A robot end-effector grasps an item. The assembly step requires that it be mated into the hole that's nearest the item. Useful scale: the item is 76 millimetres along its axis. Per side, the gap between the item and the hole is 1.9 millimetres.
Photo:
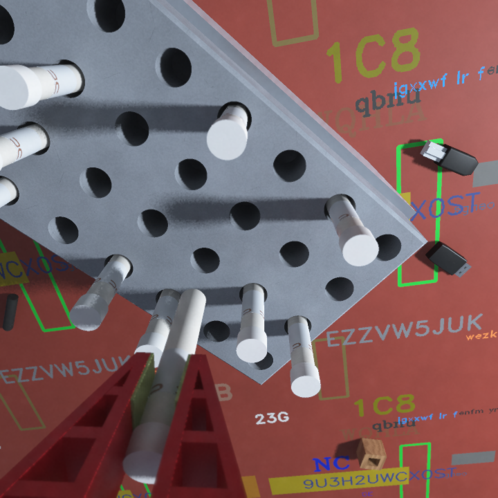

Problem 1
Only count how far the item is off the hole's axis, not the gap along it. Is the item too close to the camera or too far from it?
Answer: Too far
